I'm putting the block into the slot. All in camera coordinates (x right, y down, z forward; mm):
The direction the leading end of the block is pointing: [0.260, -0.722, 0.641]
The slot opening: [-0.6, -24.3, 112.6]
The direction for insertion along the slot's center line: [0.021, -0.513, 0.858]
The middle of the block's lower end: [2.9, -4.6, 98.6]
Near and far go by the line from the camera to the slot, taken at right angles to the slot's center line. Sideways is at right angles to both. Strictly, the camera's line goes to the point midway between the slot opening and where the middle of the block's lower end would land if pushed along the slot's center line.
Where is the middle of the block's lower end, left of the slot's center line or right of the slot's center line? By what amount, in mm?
right, 4 mm
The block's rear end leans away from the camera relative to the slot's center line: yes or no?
yes
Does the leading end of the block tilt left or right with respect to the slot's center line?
right
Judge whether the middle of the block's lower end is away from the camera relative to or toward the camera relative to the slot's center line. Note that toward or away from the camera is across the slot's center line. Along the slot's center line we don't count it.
away
